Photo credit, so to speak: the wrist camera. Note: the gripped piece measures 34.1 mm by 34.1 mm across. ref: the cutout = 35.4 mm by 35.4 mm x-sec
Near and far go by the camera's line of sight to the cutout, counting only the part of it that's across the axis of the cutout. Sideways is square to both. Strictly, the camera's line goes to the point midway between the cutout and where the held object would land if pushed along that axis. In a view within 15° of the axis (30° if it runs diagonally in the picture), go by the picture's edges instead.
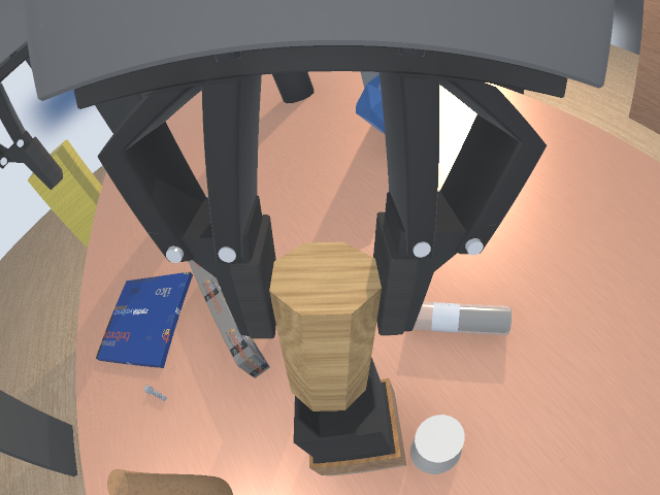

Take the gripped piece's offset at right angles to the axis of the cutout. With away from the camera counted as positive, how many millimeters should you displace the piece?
-8 mm
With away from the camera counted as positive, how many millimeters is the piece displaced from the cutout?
8 mm
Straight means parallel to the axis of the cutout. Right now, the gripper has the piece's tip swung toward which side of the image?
Left
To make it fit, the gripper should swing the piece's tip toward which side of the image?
Right
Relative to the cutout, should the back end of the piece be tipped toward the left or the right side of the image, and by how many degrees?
Toward the left side, 14 degrees
